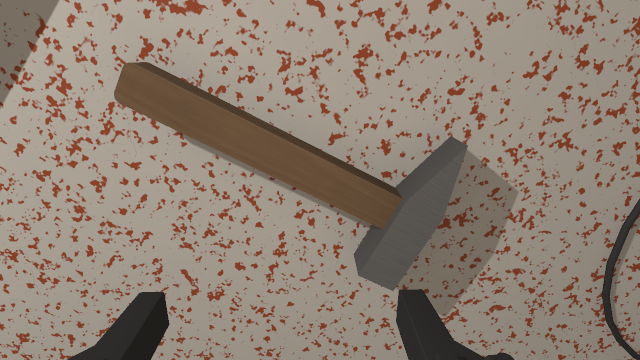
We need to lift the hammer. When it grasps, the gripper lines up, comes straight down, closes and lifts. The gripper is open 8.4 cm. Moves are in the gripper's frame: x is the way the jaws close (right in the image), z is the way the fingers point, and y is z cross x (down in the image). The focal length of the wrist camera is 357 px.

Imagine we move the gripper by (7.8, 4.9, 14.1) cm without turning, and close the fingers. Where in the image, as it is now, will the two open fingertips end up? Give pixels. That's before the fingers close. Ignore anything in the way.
(343, 239) and (449, 238)

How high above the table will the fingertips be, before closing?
1.4 cm

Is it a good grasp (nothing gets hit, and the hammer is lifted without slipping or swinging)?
No

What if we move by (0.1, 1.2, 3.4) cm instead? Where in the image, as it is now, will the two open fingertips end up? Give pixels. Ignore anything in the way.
(199, 282) and (379, 280)
